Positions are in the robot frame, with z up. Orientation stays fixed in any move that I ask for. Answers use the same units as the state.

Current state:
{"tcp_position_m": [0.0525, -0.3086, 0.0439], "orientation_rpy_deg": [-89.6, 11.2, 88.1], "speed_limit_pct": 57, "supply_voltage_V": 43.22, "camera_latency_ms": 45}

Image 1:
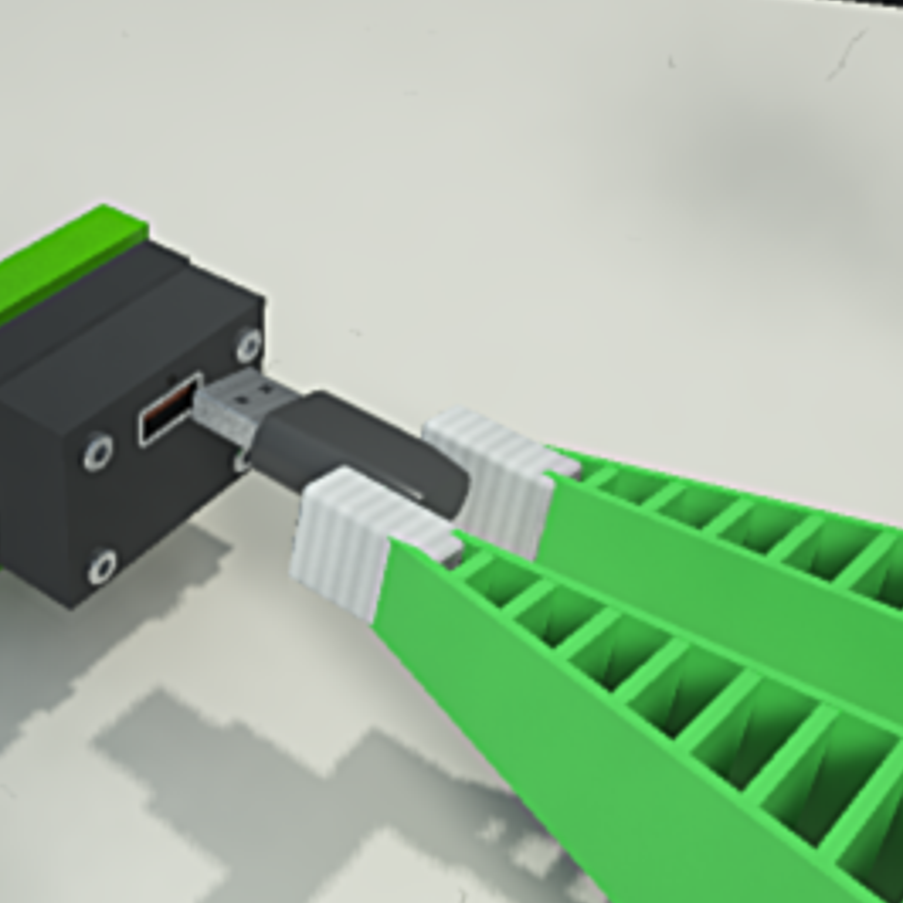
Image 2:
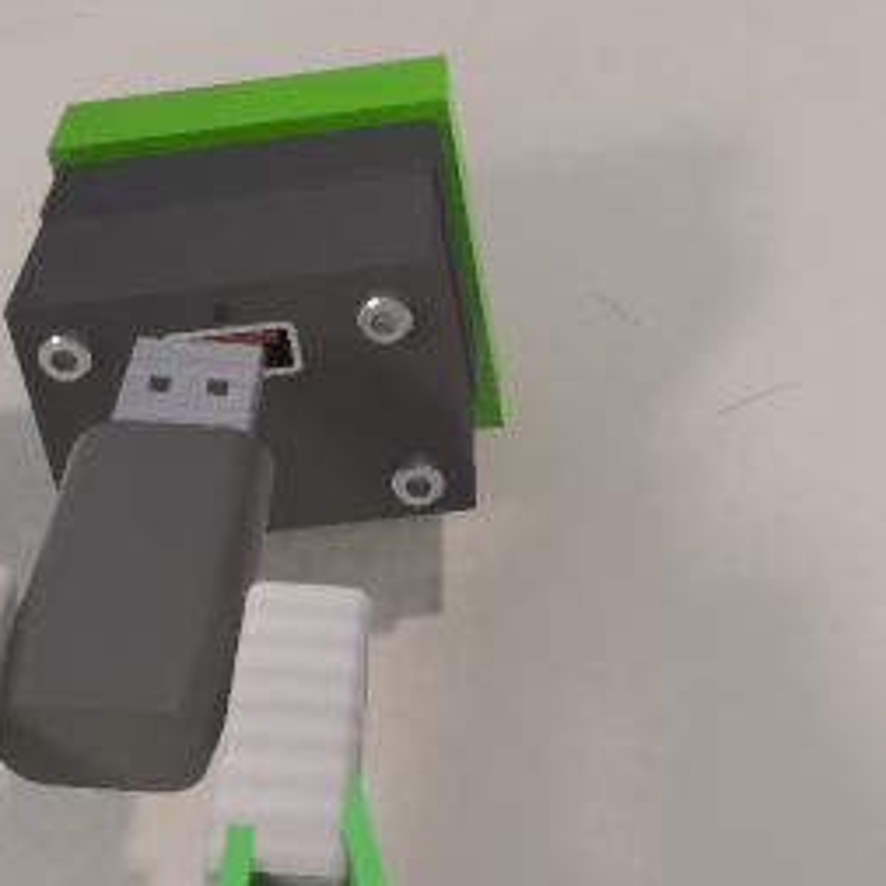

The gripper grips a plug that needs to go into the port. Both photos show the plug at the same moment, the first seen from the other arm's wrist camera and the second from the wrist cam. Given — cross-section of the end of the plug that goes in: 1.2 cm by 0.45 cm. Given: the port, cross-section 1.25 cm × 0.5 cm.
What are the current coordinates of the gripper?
[0.0525, -0.3086, 0.0439]
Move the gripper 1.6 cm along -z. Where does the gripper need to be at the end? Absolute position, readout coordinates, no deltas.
[0.0525, -0.3086, 0.0279]
